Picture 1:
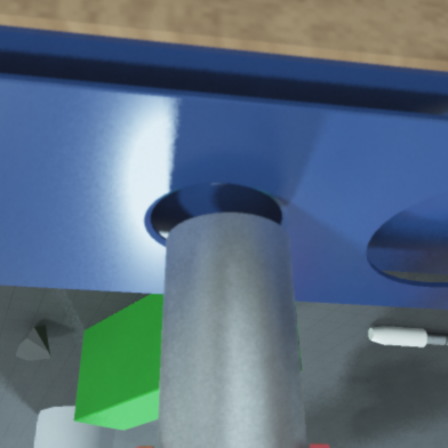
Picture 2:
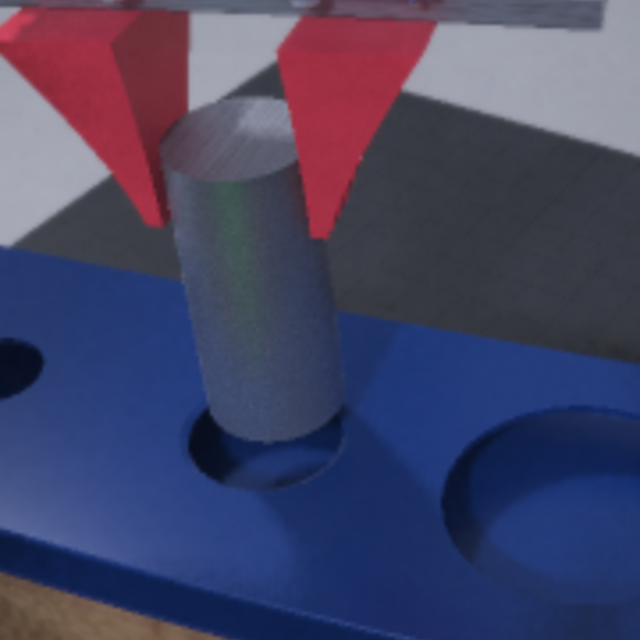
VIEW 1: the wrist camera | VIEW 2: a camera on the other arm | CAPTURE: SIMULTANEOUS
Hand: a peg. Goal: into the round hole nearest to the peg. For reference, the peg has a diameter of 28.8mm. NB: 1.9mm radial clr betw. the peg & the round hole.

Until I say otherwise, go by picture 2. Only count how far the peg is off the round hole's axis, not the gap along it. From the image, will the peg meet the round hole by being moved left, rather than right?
Yes
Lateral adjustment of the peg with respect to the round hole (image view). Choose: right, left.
Left
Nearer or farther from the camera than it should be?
farther
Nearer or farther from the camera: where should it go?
nearer
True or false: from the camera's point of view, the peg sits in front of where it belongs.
False
